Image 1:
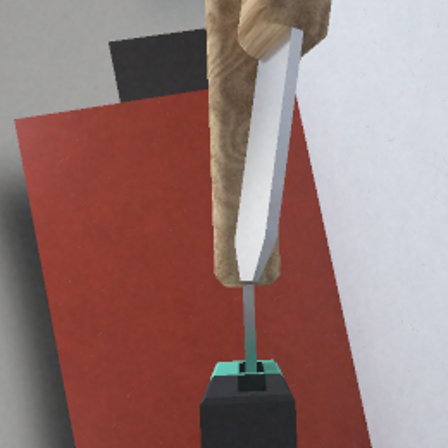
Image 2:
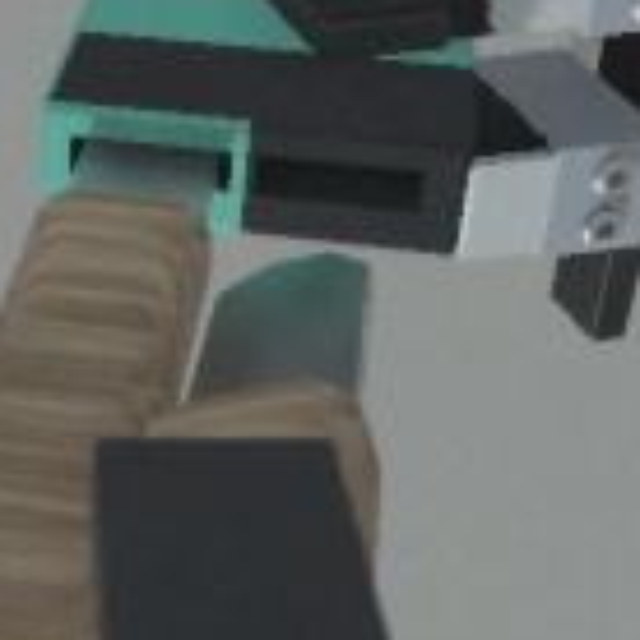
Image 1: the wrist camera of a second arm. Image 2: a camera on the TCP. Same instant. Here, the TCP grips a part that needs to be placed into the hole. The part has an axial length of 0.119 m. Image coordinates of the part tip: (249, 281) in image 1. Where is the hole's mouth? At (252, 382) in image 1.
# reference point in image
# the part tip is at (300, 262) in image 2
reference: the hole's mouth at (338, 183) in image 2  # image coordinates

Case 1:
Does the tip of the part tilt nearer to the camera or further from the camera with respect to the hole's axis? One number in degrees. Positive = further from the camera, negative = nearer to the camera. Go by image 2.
10

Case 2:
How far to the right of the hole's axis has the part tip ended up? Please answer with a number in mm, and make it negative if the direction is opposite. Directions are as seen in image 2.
-2.9

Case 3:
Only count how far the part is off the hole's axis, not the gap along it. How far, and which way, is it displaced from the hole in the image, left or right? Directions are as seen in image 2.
2.9 mm left

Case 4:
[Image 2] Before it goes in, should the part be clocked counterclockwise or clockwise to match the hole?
clockwise
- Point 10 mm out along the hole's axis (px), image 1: (250, 329)
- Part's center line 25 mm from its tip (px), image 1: (265, 154)
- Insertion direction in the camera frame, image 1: [0.04, 1.00, -0.02]
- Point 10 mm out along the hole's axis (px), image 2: (332, 225)
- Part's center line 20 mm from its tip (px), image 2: (286, 333)
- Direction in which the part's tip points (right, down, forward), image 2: [0.22, -0.41, 0.88]
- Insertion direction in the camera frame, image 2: [0.22, -0.56, 0.80]
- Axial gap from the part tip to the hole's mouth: 19.2 mm
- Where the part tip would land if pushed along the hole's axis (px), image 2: (313, 180)
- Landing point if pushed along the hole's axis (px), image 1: (252, 379)
